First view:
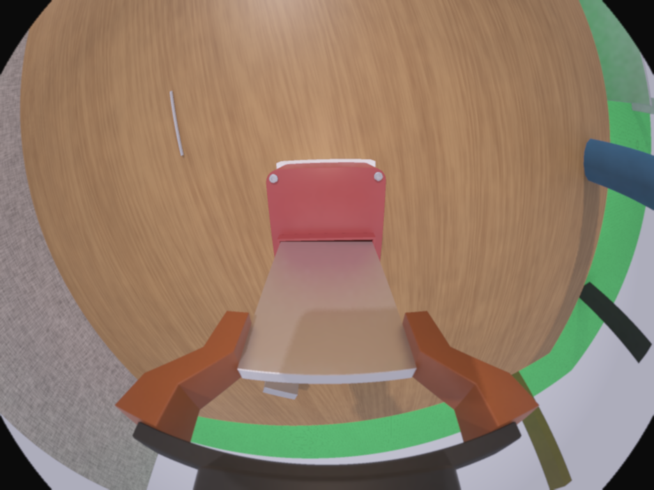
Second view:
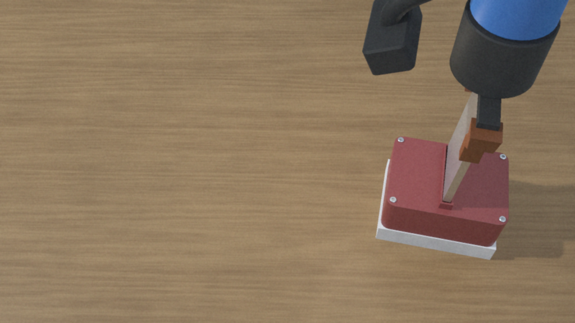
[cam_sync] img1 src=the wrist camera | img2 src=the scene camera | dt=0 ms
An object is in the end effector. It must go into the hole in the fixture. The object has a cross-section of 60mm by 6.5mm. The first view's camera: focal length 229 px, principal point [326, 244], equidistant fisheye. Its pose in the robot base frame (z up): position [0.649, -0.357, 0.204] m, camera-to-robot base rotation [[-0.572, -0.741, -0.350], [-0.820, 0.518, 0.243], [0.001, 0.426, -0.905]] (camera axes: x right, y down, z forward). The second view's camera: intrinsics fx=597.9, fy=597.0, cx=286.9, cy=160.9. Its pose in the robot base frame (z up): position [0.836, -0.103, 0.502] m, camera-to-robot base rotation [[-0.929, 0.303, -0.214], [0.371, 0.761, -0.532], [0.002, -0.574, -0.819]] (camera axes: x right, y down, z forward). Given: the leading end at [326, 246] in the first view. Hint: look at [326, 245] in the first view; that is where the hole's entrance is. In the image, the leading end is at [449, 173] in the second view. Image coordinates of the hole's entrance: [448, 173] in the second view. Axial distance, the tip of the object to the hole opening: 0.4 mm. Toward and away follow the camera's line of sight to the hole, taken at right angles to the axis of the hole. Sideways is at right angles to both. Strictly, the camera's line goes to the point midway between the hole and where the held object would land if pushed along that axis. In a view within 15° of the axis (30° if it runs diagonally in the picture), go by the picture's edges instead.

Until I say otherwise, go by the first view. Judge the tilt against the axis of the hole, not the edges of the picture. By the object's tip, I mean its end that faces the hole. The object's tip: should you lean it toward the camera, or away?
away

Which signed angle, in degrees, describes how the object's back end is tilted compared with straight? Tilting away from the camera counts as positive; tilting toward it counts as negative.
+2°

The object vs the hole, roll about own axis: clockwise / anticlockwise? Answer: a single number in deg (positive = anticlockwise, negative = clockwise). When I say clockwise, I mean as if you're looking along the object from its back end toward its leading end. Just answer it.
-1
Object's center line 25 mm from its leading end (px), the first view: [326, 267]
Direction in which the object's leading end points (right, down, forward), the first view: [0.00, -0.46, 0.89]
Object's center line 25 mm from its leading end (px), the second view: [456, 156]
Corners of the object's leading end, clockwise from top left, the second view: [448, 145], [455, 146], [450, 202], [442, 200]
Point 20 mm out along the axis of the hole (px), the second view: [454, 160]
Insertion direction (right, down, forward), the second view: [0.00, 0.57, 0.82]
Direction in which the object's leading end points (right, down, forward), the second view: [-0.04, 0.57, 0.82]
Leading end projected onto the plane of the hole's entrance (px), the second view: [448, 173]
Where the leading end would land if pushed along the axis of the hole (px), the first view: [326, 245]
